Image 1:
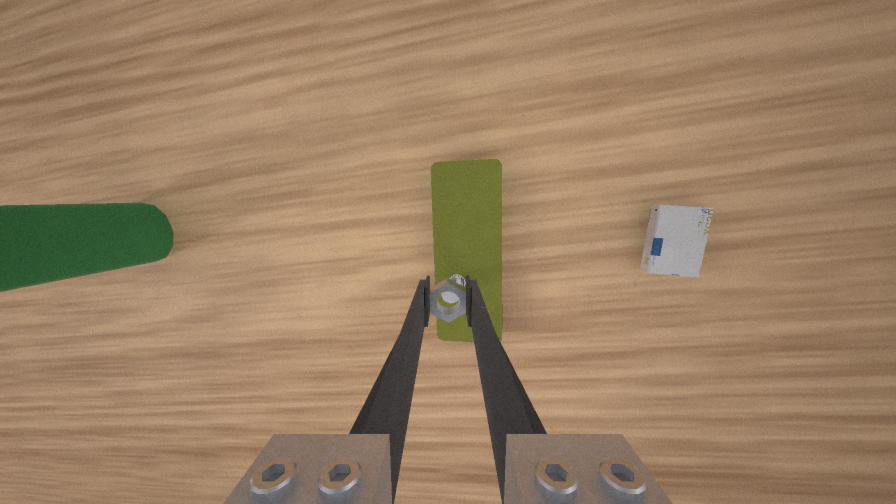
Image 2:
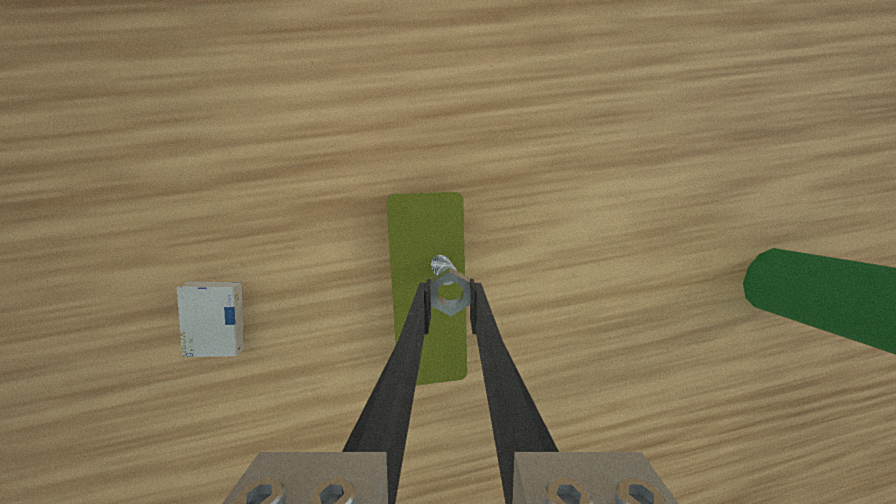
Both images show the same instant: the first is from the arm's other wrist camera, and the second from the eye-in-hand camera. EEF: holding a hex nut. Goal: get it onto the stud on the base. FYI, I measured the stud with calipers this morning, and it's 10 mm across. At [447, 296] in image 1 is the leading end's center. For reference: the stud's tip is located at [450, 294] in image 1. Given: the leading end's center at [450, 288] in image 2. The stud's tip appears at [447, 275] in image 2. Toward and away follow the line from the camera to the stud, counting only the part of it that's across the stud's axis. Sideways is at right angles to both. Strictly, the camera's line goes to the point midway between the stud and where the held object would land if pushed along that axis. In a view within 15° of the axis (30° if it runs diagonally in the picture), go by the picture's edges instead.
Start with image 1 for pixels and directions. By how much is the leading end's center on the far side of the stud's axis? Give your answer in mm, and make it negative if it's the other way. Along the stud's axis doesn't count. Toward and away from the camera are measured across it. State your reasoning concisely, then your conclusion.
Image 1: leading end at [447, 296], stud at [450, 294]
Image 2: leading end at [450, 288], stud at [447, 275]
Let g be the gap along the axis, d the offset away from image 1's camera, and s the offset to the right in image 1
s ≈ -0.6 mm
In image 1 it looks 1.5 mm out along the axis: 0.34 g + 0.94 d = 1.5
In image 2 it looks 5.4 mm out along the axis: 0.3 g - 0.48 d - 0.83 s = 5.4
Solving: g = 12.0 mm, d = -2.7 mm
Answer: -2.7
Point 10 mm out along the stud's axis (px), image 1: [447, 300]
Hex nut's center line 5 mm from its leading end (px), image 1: [447, 300]
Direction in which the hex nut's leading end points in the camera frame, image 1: [0.00, -0.18, 0.98]
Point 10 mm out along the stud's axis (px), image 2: [451, 280]
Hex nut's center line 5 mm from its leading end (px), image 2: [450, 291]
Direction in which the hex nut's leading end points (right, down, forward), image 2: [0.00, -0.18, 0.98]
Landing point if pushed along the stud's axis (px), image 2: [445, 280]
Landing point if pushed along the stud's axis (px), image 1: [452, 289]
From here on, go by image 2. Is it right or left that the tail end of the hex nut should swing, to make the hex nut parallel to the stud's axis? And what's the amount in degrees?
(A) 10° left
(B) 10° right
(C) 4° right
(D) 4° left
B
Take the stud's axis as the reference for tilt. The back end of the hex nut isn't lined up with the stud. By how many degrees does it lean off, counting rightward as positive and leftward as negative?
-10°
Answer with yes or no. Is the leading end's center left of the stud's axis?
Yes
